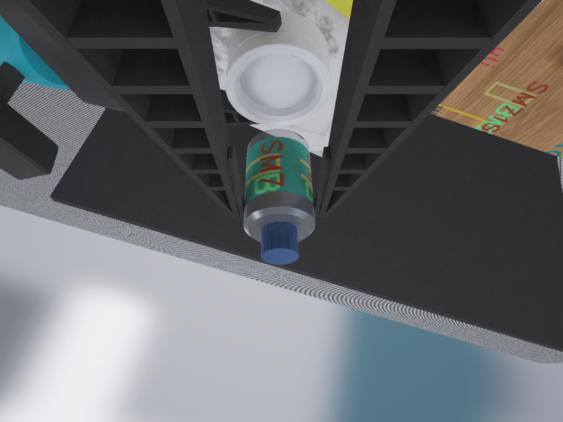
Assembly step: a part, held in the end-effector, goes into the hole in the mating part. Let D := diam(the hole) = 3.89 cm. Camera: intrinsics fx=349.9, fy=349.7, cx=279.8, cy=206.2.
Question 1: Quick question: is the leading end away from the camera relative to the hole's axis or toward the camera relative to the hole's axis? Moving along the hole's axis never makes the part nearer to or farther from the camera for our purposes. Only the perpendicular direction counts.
away
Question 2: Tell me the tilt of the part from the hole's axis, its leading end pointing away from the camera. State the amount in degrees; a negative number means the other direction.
5
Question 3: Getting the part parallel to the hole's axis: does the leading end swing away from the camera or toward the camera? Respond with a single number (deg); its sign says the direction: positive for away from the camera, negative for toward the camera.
-5
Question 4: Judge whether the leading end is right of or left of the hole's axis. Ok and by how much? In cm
left, 0.03 cm
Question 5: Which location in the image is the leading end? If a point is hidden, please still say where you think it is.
x=278, y=148
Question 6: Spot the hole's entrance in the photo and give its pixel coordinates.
x=278, y=91
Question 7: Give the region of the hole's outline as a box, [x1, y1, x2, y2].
[238, 57, 318, 118]
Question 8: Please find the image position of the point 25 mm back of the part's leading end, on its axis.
x=278, y=189
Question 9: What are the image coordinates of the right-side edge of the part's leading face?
x=304, y=148
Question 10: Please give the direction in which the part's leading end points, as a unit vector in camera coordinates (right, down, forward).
[-0.02, -0.83, 0.56]
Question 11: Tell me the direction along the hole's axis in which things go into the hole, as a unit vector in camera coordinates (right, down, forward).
[0.00, -0.88, 0.48]
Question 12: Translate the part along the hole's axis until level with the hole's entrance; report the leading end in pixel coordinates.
x=278, y=112
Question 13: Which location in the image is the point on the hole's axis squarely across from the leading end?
x=278, y=129
